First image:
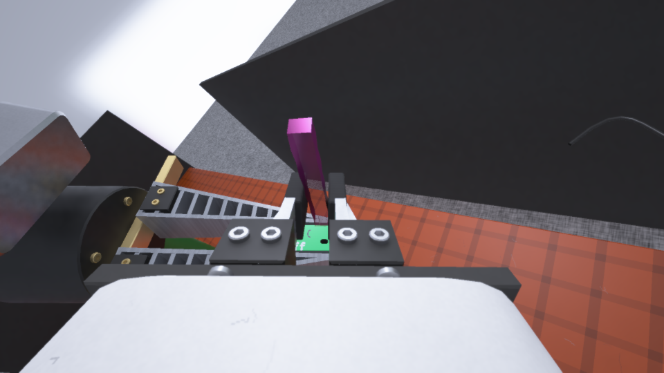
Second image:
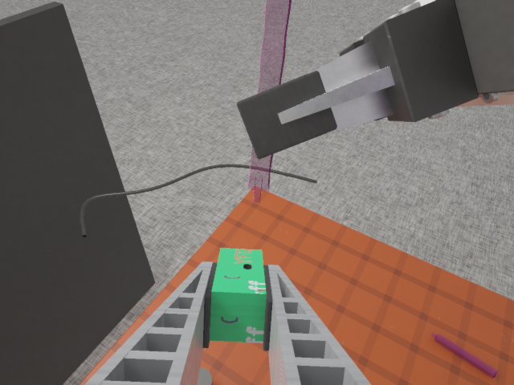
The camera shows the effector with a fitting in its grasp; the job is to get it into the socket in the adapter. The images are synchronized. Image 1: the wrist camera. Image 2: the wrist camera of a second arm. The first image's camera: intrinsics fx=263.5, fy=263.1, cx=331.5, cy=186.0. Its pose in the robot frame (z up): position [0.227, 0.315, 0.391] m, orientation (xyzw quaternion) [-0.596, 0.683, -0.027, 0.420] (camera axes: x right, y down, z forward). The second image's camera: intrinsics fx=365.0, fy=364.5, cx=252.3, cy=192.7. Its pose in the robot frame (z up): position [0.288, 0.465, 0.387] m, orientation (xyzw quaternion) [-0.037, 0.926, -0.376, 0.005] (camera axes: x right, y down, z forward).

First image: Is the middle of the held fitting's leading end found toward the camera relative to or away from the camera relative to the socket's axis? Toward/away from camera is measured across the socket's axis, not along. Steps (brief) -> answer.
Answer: The first image: tip at (324, 224), socket at (324, 241)
The second image: tip at (256, 200), socket at (247, 266)
Let g be the gap along the axis, d the offset away from the first image's camera, and s the offset to the right in the first image
s ≈ 0.1 mm
In the first image it looks 8.4 mm out along the axis: 0.43 g + 0.9 d = 8.4
In the second image it looks 21.3 mm out along the axis: 0.92 g - 0.02 d + 0.4 s = 21.3
Solving: g = 23.1 mm, d = -1.7 mm
Answer: toward
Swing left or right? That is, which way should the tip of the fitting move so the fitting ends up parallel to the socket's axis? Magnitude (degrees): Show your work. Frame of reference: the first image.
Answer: Tip at (324, 224)
50 mm back along its center line: (307, 157)
If it were straight, that would be at (323, 152)
The difference has a component of 15.6 px left
At about 2.94 px/mm, that's 15.6 / 2.94 = 5.3 mm
Its back end leans asin(5.3 / 50) = 6° that way, so its tip points right
Answer: 6° left
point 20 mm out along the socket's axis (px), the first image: (323, 224)
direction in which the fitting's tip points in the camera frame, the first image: [0.09, 0.57, 0.82]
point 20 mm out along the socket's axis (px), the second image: (250, 209)
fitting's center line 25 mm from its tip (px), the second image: (264, 123)
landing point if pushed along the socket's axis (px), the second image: (252, 266)
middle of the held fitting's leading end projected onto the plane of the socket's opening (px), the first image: (324, 244)
